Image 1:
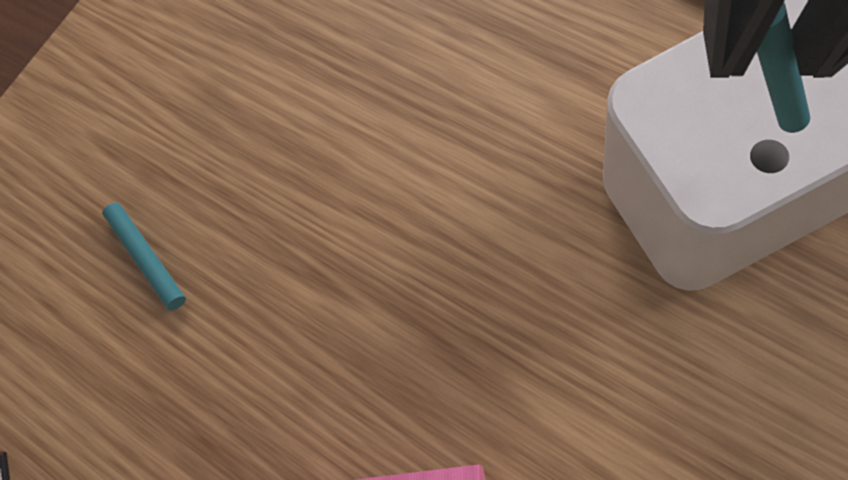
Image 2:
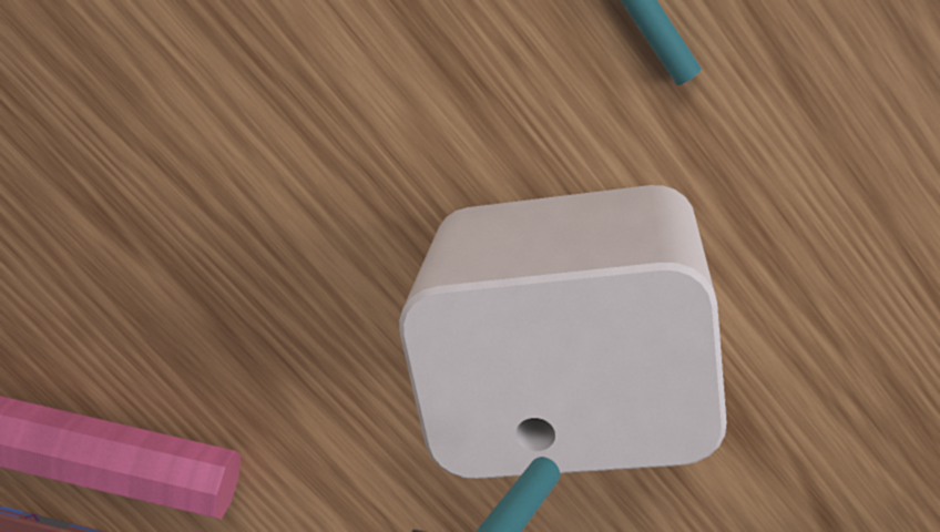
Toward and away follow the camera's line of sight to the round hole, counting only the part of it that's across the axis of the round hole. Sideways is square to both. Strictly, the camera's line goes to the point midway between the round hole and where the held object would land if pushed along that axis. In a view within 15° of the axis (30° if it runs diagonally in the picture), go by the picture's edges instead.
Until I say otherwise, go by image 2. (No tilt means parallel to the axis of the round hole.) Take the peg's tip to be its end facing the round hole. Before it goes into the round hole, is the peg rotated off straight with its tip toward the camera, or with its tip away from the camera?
It's rotated with its tip away from the camera.
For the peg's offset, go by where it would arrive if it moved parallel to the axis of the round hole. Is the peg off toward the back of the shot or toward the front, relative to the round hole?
Toward the front
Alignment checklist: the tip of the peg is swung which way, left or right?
right
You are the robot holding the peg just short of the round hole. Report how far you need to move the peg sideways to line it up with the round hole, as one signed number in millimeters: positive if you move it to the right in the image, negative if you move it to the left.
-2.3 mm
